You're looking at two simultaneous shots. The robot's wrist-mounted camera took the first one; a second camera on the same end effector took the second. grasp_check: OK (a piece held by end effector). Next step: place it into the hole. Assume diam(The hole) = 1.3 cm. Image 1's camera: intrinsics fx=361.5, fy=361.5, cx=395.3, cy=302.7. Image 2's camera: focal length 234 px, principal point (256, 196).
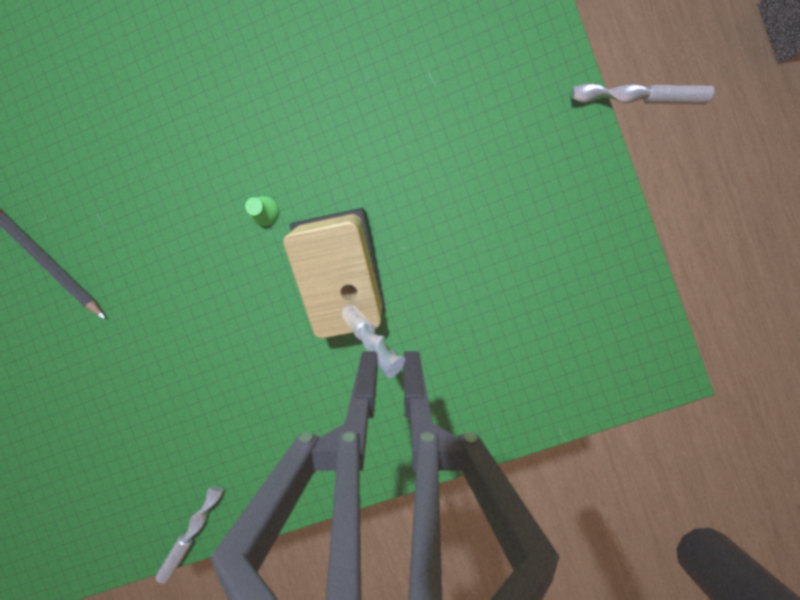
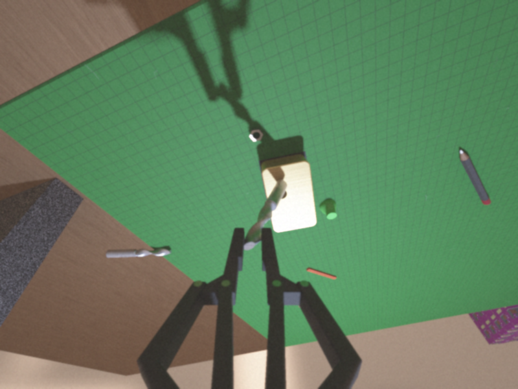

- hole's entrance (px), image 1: (348, 292)
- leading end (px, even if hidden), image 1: (349, 313)
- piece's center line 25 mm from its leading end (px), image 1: (358, 322)
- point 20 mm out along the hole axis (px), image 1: (345, 303)
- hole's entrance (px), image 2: (281, 194)
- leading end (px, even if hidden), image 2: (282, 184)
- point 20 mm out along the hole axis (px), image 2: (283, 201)
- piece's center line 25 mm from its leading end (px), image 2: (275, 195)
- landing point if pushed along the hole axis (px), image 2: (281, 182)
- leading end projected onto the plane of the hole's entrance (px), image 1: (350, 309)
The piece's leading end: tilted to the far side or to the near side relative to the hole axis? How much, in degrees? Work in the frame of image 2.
3° to the near side
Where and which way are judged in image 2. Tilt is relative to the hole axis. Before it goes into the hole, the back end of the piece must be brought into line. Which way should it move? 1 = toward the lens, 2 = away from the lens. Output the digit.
1
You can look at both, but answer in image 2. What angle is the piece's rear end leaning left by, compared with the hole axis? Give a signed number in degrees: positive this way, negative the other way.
+21
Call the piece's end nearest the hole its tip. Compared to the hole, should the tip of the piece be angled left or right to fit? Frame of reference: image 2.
Left.
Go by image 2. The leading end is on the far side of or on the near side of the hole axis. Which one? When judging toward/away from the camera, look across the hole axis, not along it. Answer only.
near side
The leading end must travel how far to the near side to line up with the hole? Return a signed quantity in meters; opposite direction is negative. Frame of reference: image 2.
-0.0136
